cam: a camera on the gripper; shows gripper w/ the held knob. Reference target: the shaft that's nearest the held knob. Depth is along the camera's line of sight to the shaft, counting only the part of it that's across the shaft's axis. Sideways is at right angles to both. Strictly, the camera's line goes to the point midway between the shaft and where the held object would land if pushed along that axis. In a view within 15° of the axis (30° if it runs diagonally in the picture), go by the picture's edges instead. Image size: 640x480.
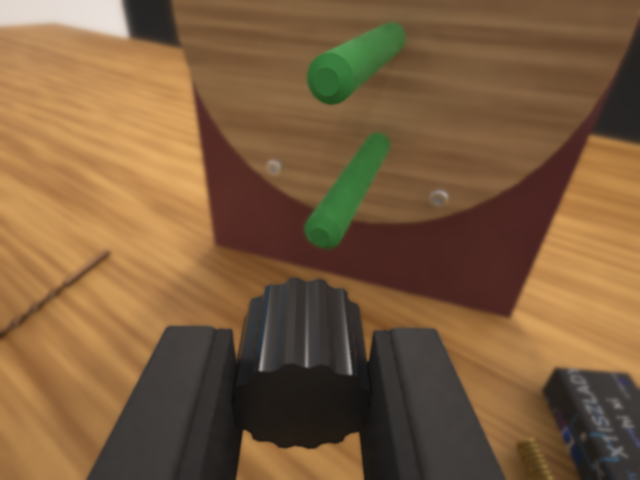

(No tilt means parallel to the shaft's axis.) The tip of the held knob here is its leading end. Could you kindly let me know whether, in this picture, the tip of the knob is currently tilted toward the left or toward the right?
The tip is tilted toward the left.

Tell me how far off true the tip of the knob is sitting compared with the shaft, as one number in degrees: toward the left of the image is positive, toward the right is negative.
19°

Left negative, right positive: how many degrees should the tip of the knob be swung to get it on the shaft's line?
19°

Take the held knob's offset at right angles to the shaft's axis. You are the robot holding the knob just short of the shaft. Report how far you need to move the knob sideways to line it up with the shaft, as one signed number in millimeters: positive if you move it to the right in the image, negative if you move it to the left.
-5.0 mm
